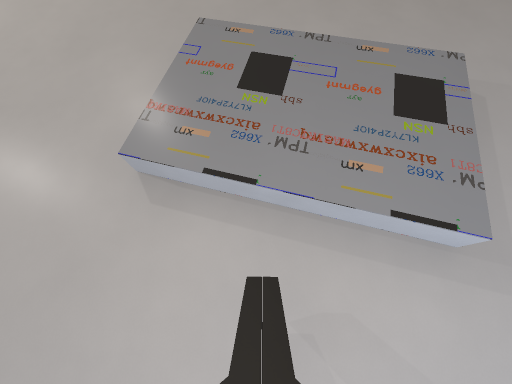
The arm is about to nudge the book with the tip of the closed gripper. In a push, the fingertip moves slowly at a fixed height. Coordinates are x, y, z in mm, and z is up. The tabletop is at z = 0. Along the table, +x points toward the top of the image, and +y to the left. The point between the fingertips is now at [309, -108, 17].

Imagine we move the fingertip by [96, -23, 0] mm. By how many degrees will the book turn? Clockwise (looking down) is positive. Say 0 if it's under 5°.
0
